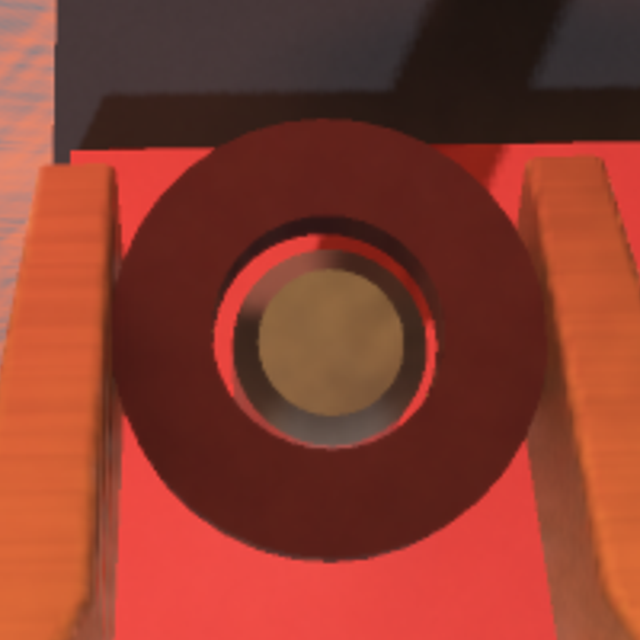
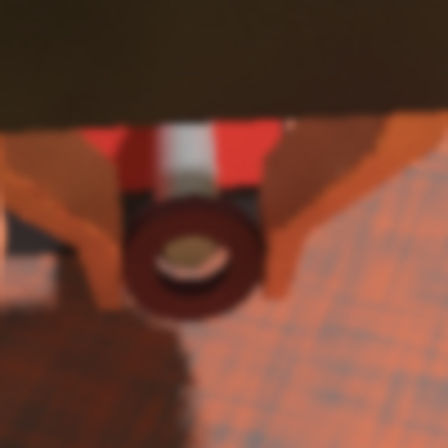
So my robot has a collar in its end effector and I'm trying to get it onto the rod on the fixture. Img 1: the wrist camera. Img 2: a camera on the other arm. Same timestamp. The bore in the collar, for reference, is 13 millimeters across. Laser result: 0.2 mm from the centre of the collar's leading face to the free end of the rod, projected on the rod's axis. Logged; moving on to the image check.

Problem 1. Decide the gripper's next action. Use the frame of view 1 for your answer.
It's lined up and straight, so push it straight on.
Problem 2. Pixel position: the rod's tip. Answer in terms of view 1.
(331, 341)
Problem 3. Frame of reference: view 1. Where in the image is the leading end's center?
(324, 344)
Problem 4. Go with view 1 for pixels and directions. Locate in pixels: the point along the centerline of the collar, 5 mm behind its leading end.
(328, 329)
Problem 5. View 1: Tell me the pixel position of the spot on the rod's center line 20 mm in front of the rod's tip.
(350, 274)
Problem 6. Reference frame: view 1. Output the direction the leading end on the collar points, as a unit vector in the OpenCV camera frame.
[0.01, 0.35, 0.94]
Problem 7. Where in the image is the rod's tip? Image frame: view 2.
(189, 249)
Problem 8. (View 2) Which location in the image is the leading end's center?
(191, 249)
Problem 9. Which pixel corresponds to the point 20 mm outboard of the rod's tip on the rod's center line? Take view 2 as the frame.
(193, 327)
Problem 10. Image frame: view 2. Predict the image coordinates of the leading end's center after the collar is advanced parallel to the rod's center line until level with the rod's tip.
(191, 248)
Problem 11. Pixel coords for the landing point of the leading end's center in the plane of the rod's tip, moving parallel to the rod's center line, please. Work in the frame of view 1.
(324, 344)
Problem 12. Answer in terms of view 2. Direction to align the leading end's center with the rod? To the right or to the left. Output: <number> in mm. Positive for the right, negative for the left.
-0.4
